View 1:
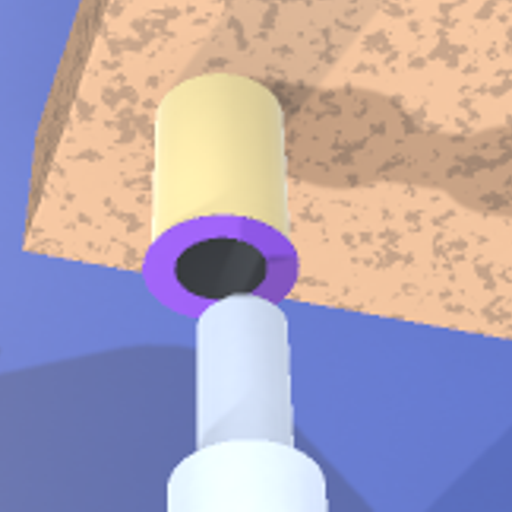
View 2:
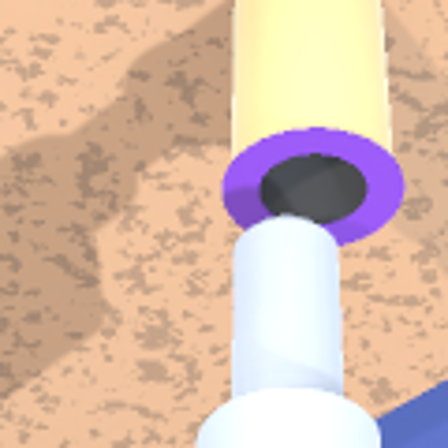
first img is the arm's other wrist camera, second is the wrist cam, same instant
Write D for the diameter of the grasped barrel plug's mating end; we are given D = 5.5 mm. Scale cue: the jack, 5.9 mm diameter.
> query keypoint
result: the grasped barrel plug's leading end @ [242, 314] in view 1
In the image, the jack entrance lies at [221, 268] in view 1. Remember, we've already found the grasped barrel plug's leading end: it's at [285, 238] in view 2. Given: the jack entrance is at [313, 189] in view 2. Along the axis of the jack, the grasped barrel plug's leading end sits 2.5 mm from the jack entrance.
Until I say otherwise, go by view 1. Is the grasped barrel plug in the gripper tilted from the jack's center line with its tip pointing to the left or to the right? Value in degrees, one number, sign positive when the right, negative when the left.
0
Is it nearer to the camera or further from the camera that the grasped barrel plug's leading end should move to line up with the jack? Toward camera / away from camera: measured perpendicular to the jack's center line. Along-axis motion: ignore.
Nearer
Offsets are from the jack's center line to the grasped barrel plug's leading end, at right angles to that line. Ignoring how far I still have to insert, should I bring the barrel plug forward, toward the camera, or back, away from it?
I should bring it forward.
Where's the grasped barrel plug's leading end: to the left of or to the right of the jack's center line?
Right
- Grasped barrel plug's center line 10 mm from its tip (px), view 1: [246, 471]
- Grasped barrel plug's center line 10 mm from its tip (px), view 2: [288, 423]
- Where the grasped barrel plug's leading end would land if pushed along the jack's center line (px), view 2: [285, 197]
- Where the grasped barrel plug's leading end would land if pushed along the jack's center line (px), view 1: [241, 278]
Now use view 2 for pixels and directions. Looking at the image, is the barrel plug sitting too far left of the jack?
Yes
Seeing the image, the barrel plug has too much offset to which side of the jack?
The left
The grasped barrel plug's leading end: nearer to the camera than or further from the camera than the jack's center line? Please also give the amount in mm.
Further, 1 mm
